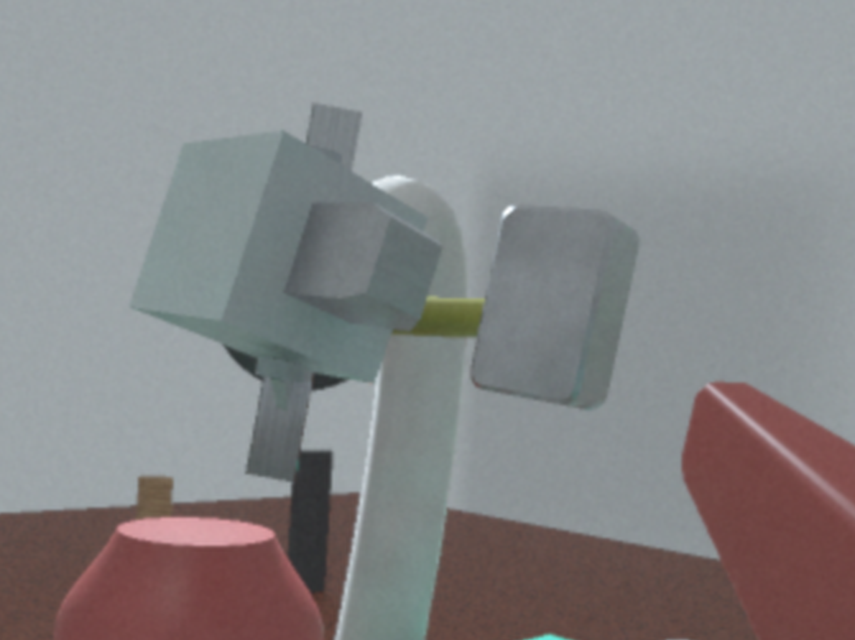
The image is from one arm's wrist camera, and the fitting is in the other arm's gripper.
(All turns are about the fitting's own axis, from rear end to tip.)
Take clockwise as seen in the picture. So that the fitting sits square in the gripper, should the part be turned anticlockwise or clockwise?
Anticlockwise
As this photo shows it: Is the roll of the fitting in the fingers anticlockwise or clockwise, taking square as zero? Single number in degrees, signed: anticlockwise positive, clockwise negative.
-9
